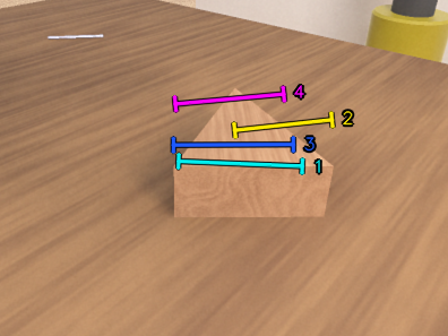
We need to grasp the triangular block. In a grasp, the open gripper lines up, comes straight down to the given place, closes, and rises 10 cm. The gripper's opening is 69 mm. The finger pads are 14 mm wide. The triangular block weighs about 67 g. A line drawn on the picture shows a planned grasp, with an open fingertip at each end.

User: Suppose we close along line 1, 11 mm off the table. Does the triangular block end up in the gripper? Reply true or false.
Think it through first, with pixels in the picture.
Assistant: Open fingertips: [178, 161] and [302, 166]
Way in: clear.
The fingers overlap it by 19 mm from their tips.
Width at the pads: 55 mm
Once gripped, the pads press on it about 20° from head-on.
Weight: about 67 g
Center of mass: [244, 158], 1 mm horizontally from the middle of where it's gripped
The pads can hold that.
Answer: true
